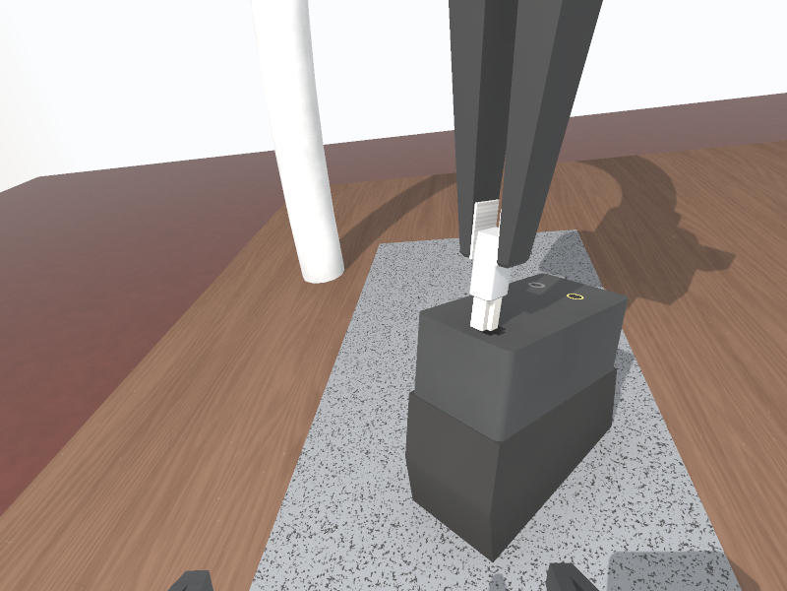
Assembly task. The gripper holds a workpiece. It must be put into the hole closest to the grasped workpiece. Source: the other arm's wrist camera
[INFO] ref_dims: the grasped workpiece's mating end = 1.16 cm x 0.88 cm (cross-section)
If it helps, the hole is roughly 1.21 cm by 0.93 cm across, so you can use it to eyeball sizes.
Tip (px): (483, 325)
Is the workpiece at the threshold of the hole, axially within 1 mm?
Yes
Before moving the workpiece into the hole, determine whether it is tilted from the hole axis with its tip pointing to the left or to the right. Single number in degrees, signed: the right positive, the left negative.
-1
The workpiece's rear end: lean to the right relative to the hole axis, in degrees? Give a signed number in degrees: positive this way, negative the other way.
+1
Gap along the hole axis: 0.4 mm
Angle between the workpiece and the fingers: 3°
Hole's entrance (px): (492, 329)
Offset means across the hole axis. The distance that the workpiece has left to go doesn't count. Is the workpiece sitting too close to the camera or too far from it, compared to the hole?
Too far
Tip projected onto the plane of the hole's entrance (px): (483, 326)
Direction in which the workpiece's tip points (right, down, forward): [-0.06, 0.93, 0.37]
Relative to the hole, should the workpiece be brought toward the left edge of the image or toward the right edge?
It should be brought toward the right edge.
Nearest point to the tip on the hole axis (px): (492, 328)
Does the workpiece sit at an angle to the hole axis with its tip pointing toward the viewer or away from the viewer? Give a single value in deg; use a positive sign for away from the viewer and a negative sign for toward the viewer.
+2
